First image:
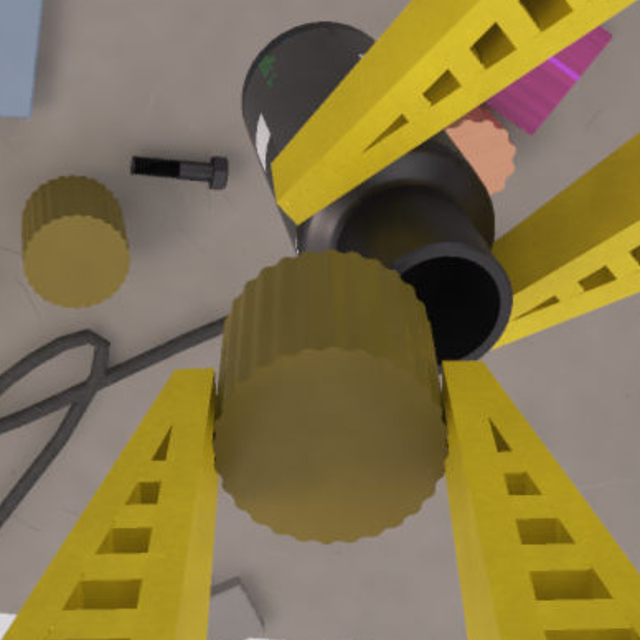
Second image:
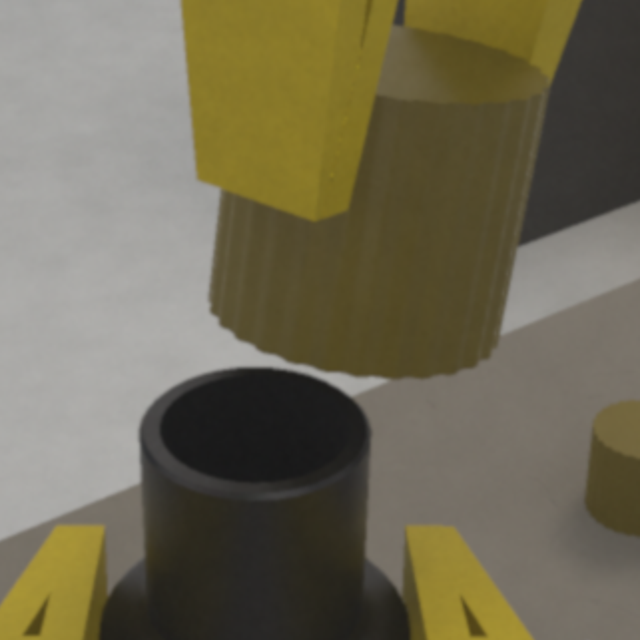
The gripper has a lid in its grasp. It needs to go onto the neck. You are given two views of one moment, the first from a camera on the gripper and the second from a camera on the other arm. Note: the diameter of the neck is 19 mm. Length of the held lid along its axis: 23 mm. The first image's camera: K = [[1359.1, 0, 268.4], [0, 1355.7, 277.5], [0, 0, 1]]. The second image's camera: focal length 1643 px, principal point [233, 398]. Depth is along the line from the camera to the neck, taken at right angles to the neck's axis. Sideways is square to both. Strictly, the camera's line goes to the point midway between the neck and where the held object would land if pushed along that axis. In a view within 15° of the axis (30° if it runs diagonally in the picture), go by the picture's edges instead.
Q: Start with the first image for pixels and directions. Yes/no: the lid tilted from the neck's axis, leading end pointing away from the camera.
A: yes

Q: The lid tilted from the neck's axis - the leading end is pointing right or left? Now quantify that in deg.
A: 9 degrees right

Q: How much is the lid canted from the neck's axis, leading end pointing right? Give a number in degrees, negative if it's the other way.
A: 9

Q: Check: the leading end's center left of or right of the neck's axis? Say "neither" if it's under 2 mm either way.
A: left

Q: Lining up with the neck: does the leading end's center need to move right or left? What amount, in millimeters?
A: 14.1 mm right
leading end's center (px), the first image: [326, 342]
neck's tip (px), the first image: [440, 312]
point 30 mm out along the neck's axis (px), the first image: [517, 448]
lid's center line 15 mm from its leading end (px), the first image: [328, 409]
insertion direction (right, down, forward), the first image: [-0.16, -0.46, 0.88]
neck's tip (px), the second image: [254, 426]
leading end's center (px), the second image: [352, 316]
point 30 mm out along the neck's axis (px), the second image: [255, 79]
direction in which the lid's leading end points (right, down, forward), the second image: [-0.11, 0.90, 0.43]
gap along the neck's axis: 3.1 mm
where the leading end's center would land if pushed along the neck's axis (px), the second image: [351, 346]
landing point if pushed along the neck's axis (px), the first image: [322, 330]
